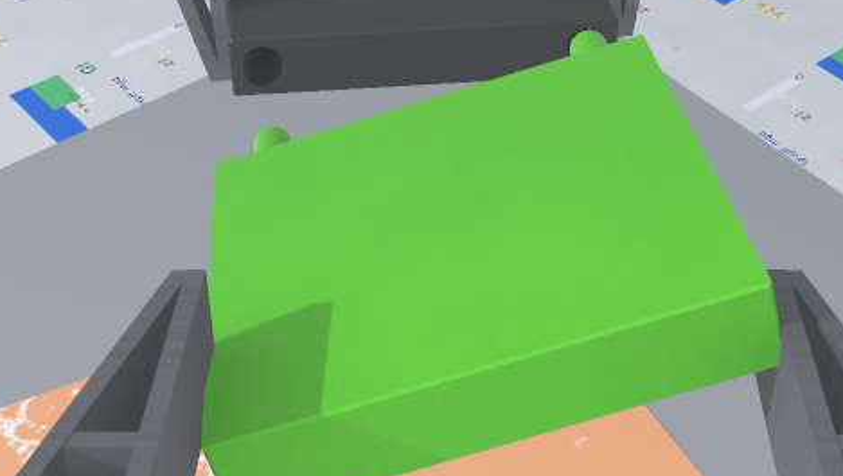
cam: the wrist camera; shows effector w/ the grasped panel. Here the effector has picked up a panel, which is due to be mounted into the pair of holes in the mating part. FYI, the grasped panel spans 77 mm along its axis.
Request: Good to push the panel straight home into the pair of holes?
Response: No. Swing the panel's back end 2 deg further from the camera, pivoting on its leading end. Roll it 15 deg clockwise, as seen from its back end. Shift the panel 1 mm to the right and 3 mm nearer to the camera. Then slide it straight in.
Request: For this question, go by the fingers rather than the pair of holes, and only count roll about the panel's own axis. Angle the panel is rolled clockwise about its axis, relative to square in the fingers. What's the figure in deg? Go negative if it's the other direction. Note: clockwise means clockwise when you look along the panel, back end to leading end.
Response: -15
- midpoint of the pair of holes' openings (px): (426, 57)
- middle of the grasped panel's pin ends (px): (429, 93)
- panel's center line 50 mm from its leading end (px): (467, 273)
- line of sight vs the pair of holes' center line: 27 deg
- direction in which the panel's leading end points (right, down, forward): [-0.10, -0.52, 0.85]
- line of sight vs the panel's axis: 26 deg
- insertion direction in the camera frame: [-0.10, -0.55, 0.83]
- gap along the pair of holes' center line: 5 mm
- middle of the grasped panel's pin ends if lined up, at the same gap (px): (429, 74)
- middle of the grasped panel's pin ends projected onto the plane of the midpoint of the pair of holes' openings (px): (425, 76)
